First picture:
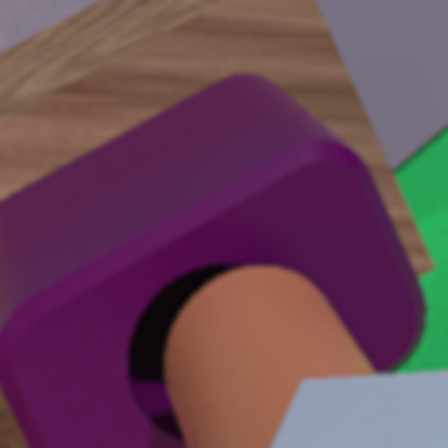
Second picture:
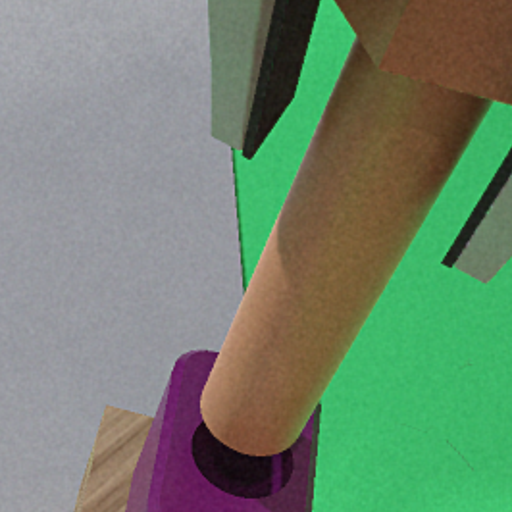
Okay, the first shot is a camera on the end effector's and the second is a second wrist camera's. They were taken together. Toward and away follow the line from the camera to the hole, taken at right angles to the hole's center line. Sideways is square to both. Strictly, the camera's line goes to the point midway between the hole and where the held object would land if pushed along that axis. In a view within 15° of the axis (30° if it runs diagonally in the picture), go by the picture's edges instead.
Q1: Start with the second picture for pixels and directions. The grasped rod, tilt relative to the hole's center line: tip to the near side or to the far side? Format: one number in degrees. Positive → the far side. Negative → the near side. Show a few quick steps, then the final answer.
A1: Tip at [251, 411]
50 mm back along its center line: [342, 231]
If it were straight, that would be at [345, 222]
The difference has a component of 9.1 px to the near side
At about 4.18 px/mm, that's 9.1 / 4.18 = 2.2 mm
Its rear end leans asin(2.2 / 50) = 3° that way, so its tip points to the far side
Final answer: 3
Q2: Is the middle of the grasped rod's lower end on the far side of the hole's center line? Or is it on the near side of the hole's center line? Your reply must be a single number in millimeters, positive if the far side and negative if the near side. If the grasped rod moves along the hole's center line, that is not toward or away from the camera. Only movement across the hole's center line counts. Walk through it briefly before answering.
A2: The second picture: tip at [251, 411], hole at [242, 453]
The first picture: tip at [253, 356], hole at [213, 352]
Let g be the gap along the axis, d the offset away from the second picture's camera, and s the offset to the right in the second picture
s ≈ -2.1 mm
In the second picture it looks 8.1 mm out along the axis: 0.63 g + 0.78 d + 0.01 s = 8.1
In the first picture it looks 3.5 mm across the axis (right is positive): 0.94 d - 0.33 s = 3.5
Solving: g = 9.2 mm, d = 3.0 mm
Final answer: 3.0
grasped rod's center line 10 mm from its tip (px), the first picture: [271, 392]
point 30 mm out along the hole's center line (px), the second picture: [291, 357]
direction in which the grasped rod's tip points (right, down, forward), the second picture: [-0.15, 0.53, 0.83]
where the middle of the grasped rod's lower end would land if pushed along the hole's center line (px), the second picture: [238, 438]
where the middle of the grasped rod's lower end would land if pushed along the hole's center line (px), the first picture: [235, 327]
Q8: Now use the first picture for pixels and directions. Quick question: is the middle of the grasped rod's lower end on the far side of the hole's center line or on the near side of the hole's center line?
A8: near side
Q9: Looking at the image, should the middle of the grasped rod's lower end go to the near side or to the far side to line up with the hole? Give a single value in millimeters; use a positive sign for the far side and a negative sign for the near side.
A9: 0.9
